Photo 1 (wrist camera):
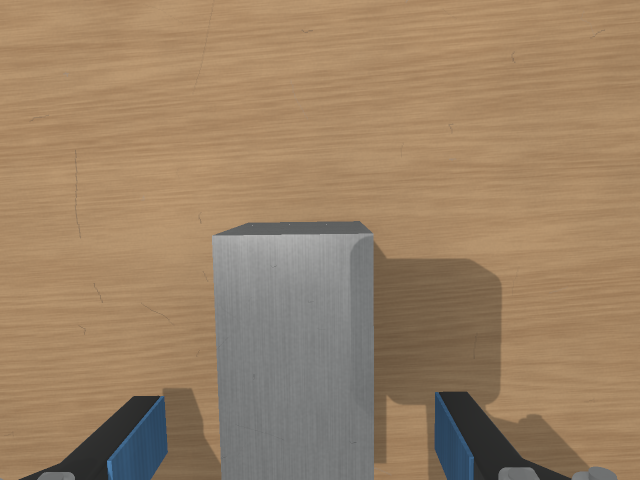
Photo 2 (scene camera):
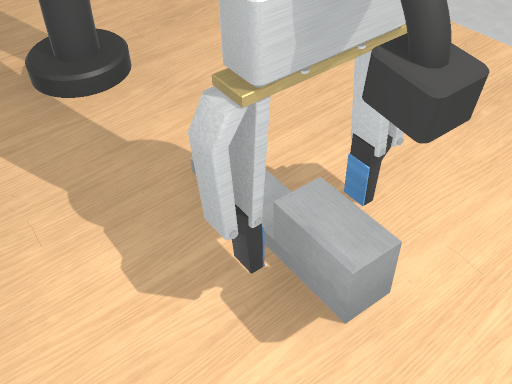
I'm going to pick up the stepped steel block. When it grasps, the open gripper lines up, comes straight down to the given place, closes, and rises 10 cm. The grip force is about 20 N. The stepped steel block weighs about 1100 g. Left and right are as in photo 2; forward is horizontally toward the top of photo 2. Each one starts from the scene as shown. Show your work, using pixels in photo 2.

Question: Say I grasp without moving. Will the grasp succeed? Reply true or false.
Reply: Open fingertips: (255, 256) and (353, 199)
Their height above the table: 19 mm
Way in: clear.
The fingers overlap it by 26 mm from their tips.
Width at the pads: 35 mm
Once gripped, the pads press on it head-on.
Weight: about 1100 g
Center of mass: (305, 229), 3 mm horizontally from the middle of where it's gripped
The pads can hold that.
Answer: true

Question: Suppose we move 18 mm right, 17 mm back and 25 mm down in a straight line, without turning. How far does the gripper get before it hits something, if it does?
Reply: Path of the gripper's tip: (306, 226) to (336, 274)
Height above the table: 19 mm to -6 mm
After 28 mm, a finger hits the table at (288, 305).
Answer: About 28 mm

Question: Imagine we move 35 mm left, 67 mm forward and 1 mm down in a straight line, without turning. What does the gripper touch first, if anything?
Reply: Path of the gripper's tip: (306, 226) to (249, 157)
Height above the table: 19 mm to 17 mm
Nothing is in the way.
Answer: Nothing

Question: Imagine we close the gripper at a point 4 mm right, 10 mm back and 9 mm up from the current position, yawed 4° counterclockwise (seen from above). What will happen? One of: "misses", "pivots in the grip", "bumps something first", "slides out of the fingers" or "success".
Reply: Open fingertips: (266, 262) and (360, 197)
Their height above the table: 27 mm
Way in: clear.
The fingers overlap it by 17 mm from their tips.
Width at the pads: 36 mm
Once gripped, the pads press on it head-on.
Weight: about 1100 g
Center of mass: (305, 229), 10 mm horizontally from the middle of where it's gripped
The pads can hold that.
Answer: success

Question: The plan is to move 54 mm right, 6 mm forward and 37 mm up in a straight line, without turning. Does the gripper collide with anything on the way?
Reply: Path of the gripper's tip: (306, 226) to (404, 171)
Height above the table: 19 mm to 56 mm
After 28 mm, a finger hits the stepped steel block at (307, 231).
Answer: Yes
